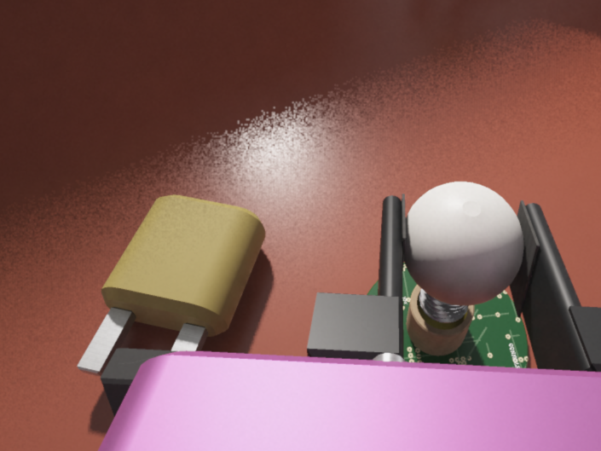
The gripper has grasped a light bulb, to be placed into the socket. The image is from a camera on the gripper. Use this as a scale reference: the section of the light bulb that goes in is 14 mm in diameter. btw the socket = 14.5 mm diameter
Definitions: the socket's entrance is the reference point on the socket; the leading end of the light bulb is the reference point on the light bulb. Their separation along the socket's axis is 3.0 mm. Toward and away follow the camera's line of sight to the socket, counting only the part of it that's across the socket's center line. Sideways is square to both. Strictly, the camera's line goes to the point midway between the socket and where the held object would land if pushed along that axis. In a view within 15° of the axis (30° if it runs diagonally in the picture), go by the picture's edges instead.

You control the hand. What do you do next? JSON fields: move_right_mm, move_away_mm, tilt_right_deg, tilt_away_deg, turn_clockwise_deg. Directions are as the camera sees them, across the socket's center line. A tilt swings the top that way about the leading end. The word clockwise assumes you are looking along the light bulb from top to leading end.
{"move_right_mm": 0.0, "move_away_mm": 0.0, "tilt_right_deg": 0, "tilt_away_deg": 0, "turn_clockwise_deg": 0}
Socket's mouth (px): (442, 304)
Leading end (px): (443, 299)
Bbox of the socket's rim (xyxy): [416, 280, 467, 329]
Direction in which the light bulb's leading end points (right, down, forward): [-0.04, 0.66, 0.75]
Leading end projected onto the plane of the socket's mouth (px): (442, 304)
